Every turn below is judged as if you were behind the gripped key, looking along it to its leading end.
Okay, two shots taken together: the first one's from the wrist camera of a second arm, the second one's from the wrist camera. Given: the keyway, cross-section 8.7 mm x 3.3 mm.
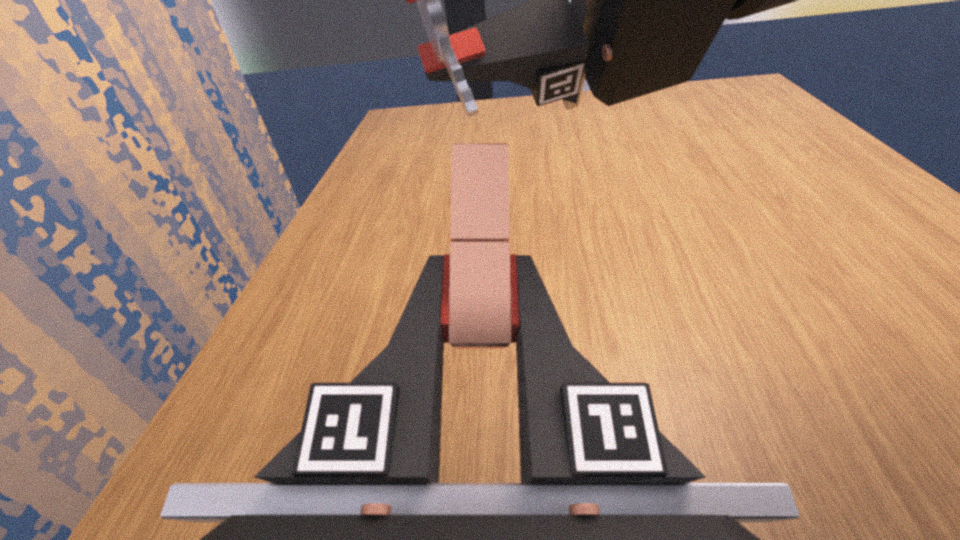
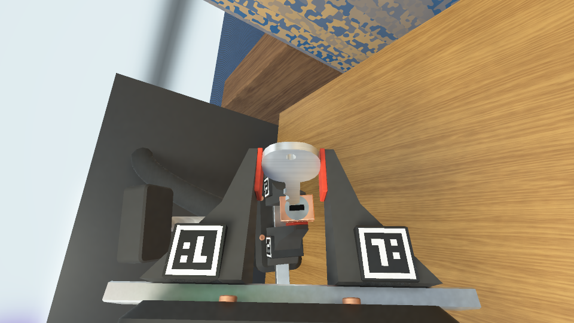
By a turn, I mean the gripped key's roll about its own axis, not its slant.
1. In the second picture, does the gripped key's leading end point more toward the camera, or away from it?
Away
